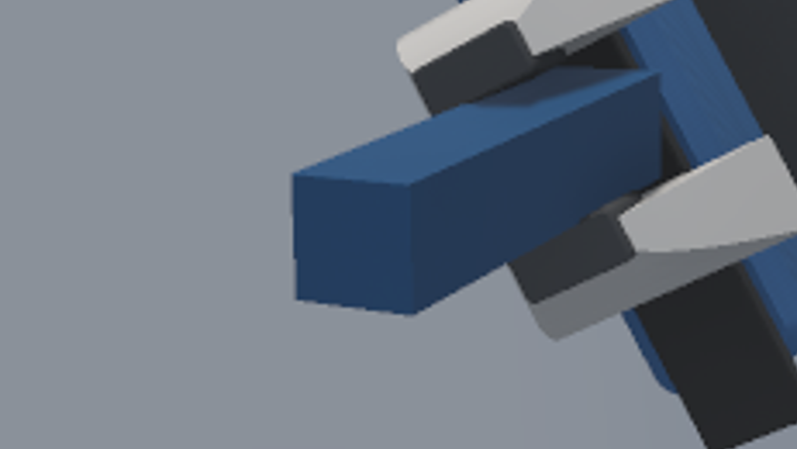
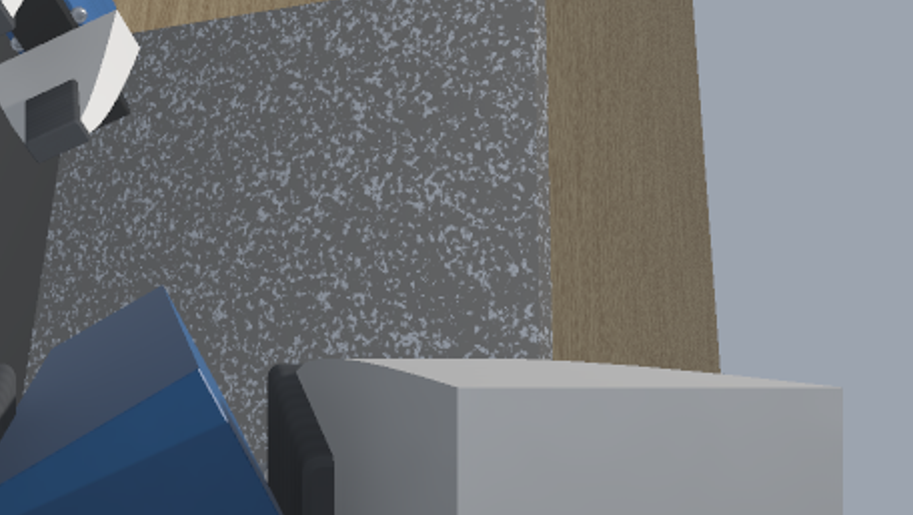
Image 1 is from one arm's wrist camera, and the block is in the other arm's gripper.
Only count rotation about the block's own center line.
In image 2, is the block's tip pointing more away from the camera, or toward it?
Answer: Away

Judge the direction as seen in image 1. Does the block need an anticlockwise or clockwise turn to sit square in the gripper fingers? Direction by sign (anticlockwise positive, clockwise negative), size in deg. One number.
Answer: 29

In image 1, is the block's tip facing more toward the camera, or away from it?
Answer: Toward
